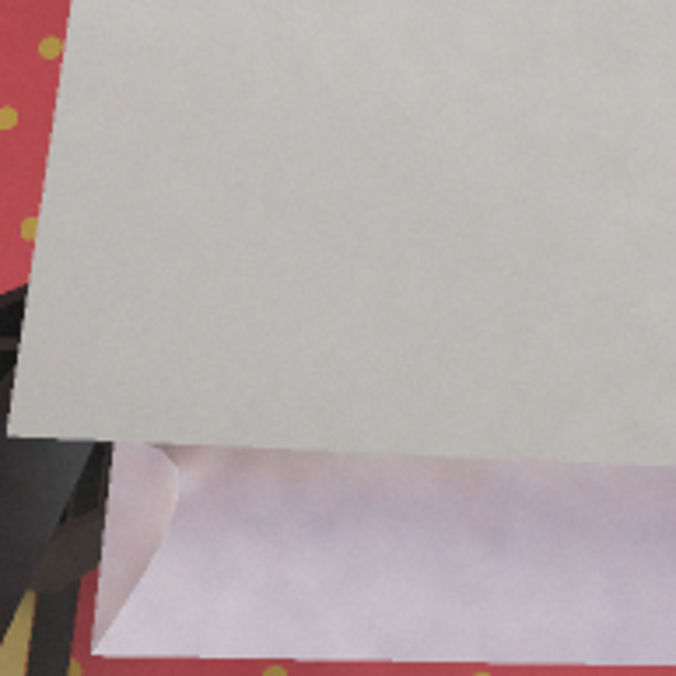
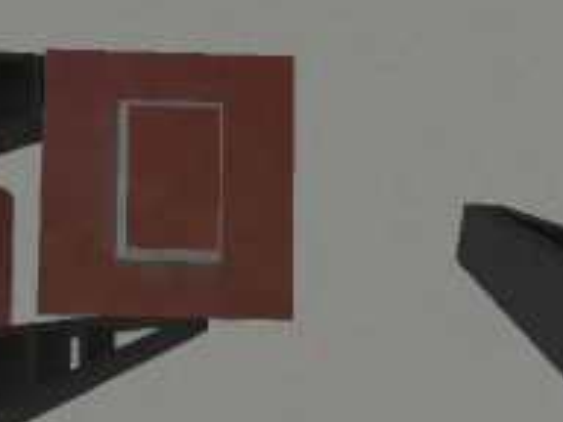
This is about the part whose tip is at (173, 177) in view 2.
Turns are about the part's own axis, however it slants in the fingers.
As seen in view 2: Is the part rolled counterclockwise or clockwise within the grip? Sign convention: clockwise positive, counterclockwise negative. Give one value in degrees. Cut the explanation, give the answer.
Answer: 0
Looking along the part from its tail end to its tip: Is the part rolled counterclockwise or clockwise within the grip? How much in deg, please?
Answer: 0°
